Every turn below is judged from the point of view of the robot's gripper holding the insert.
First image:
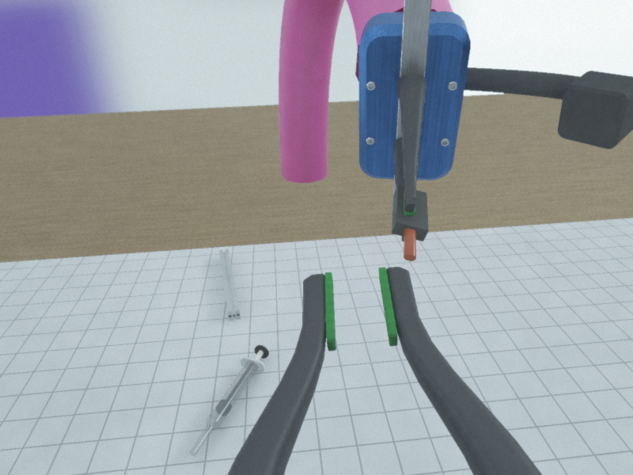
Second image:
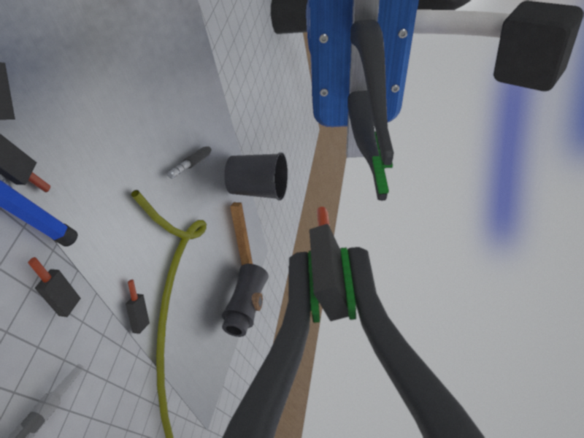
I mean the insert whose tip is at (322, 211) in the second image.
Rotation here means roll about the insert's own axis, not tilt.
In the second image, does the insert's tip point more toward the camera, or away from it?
away
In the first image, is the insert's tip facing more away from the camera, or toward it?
toward
